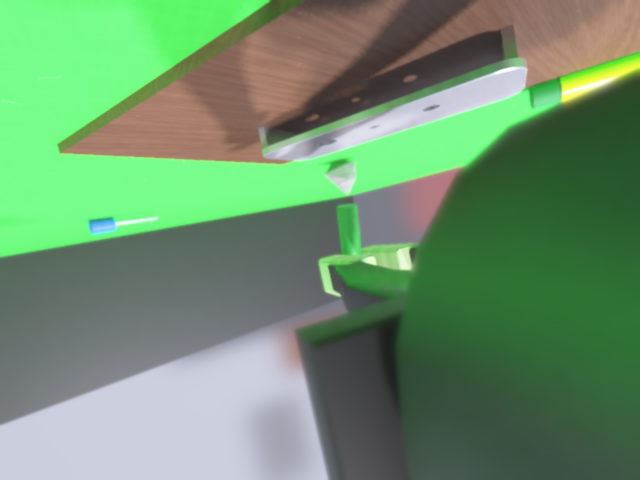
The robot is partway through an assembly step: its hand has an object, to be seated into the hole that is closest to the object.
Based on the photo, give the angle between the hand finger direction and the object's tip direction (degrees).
103
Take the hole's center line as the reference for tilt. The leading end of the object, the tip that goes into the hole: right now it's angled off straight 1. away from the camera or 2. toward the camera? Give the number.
2
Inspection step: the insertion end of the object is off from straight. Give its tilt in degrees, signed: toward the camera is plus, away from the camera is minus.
9°
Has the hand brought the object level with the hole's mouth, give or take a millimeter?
No
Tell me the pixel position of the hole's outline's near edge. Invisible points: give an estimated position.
x=326, y=140
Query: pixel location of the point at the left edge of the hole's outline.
x=317, y=145
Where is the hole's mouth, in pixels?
x=326, y=142
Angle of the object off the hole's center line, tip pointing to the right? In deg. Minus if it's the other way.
+4
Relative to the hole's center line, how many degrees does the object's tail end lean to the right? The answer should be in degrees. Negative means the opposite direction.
-4
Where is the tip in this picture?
x=346, y=205
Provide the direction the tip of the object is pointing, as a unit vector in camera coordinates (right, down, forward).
[-0.13, -0.96, -0.24]
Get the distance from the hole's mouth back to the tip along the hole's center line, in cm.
2.68
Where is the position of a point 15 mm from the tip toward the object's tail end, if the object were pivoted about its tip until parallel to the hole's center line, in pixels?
x=353, y=241
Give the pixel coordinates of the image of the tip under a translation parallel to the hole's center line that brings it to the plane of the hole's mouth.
x=333, y=139
